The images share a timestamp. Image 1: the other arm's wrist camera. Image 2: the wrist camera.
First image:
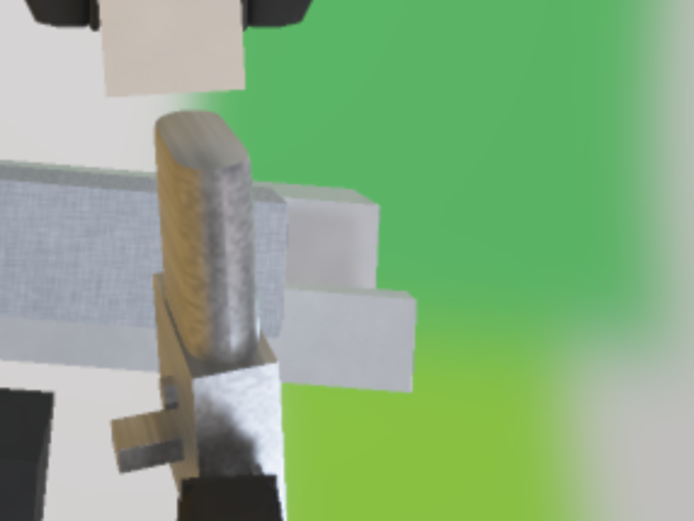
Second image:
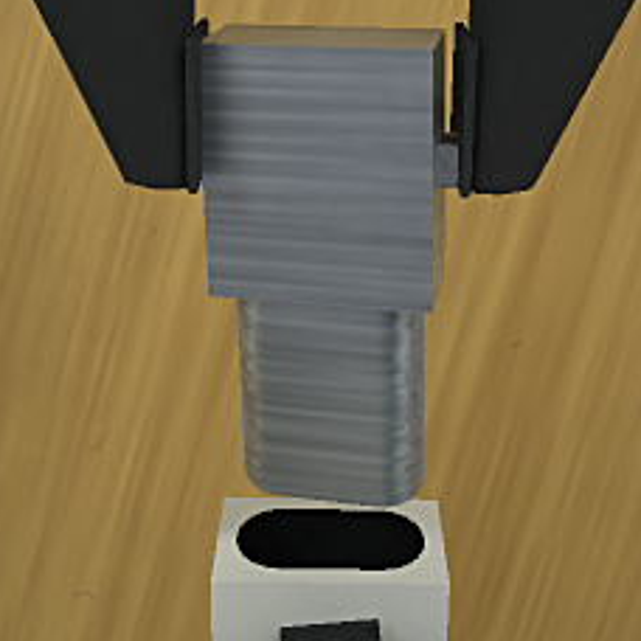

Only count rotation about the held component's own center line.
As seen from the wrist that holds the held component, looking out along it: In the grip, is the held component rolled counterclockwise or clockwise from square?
Clockwise
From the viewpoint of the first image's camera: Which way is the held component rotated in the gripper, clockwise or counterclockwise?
Counterclockwise
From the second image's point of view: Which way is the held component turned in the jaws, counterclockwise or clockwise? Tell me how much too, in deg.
Clockwise, 12.4°
